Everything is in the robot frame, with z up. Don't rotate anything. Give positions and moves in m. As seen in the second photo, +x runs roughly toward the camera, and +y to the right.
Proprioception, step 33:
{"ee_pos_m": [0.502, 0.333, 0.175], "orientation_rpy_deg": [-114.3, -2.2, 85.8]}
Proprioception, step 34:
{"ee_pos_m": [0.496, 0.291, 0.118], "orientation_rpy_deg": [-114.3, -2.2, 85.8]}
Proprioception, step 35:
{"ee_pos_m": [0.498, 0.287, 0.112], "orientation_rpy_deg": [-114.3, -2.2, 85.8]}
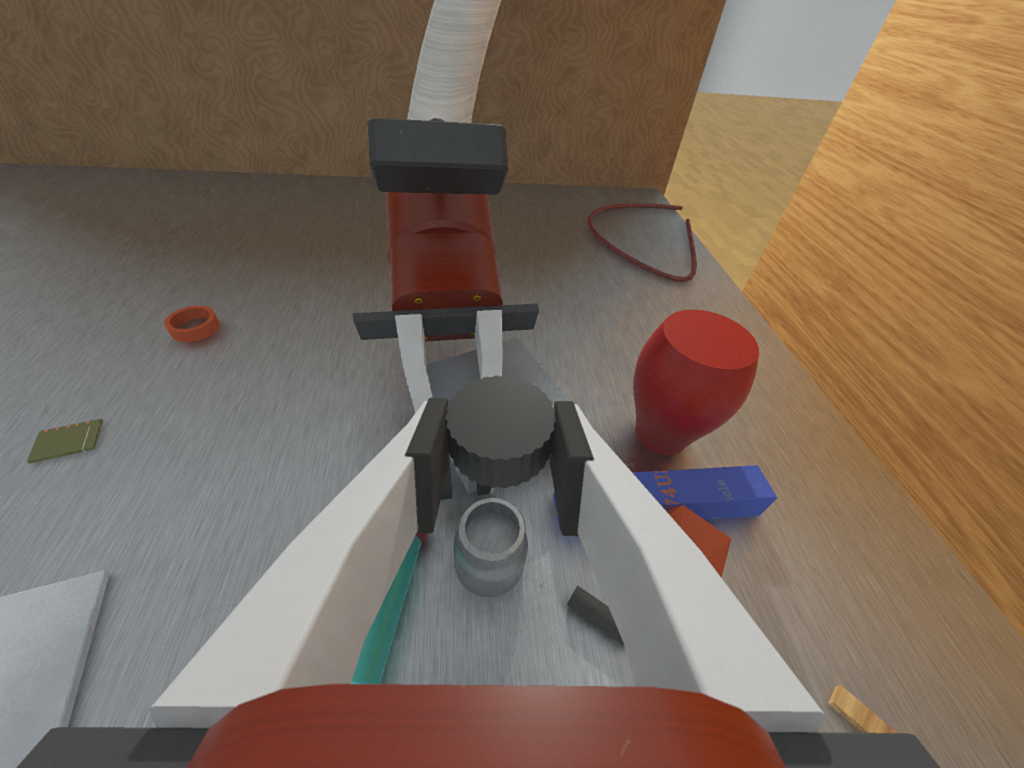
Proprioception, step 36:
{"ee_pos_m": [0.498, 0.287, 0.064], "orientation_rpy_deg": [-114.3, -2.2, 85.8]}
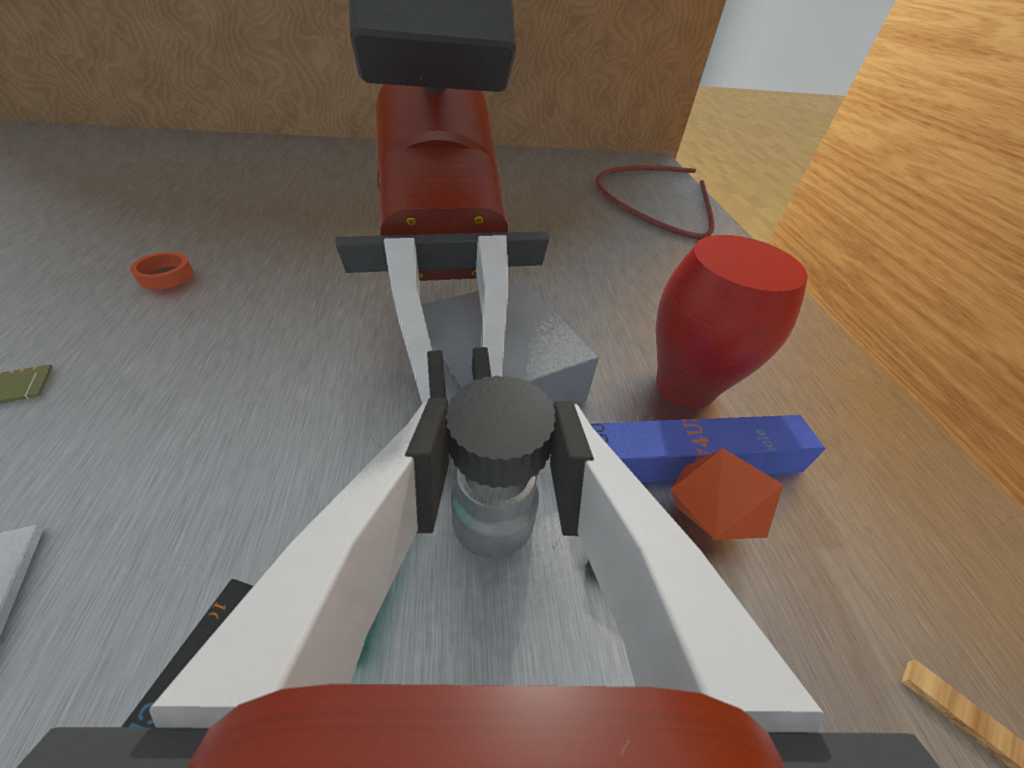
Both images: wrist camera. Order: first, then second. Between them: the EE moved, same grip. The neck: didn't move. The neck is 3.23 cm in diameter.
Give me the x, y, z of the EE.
[0.498, 0.287, 0.064]
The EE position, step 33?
[0.502, 0.333, 0.175]
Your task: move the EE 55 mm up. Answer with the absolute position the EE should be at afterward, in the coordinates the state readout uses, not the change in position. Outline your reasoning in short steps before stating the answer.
Now at [0.498, 0.287, 0.064]
Move by [0.000, 0.000, 0.055]
x: 0.498 + 0.000 = 0.498
y: 0.287 + 0.000 = 0.287
z: 0.064 + 0.055 = 0.119
Final answer: [0.498, 0.287, 0.119]
